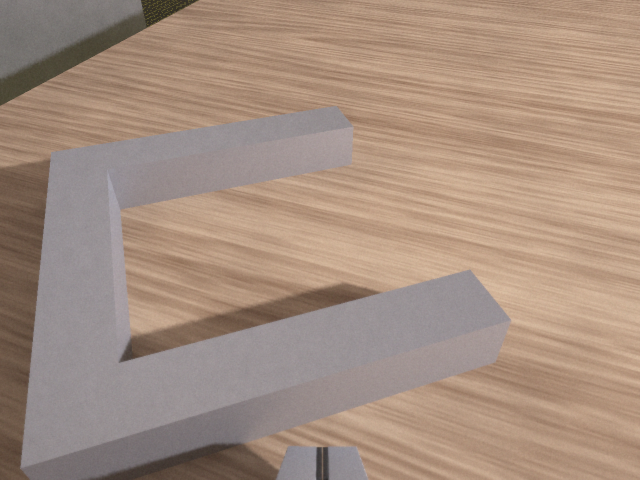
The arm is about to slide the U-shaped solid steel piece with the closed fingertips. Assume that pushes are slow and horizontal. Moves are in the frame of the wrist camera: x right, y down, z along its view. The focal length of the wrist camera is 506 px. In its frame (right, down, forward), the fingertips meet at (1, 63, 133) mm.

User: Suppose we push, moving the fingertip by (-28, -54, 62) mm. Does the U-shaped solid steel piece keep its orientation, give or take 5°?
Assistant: No.
